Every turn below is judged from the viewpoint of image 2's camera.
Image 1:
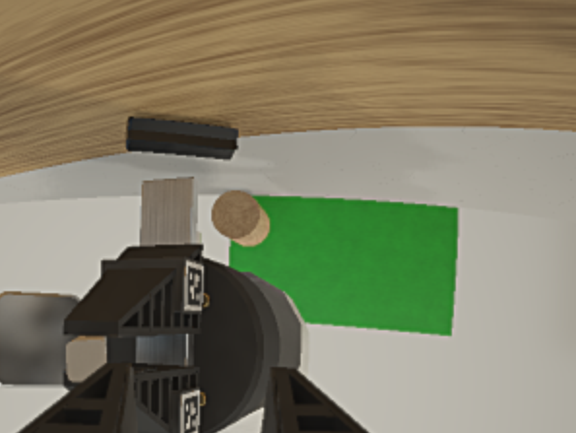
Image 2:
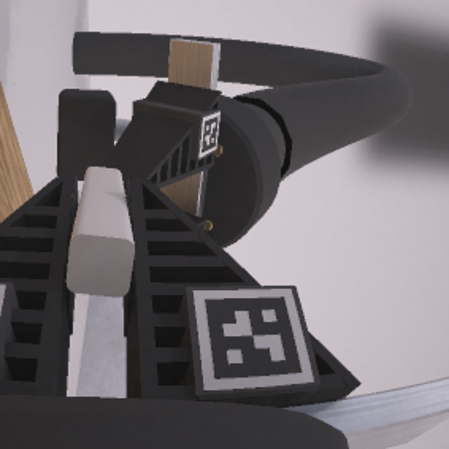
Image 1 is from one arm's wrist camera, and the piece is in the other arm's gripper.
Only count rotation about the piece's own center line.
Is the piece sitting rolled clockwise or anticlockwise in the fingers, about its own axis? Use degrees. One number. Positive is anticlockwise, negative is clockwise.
-5
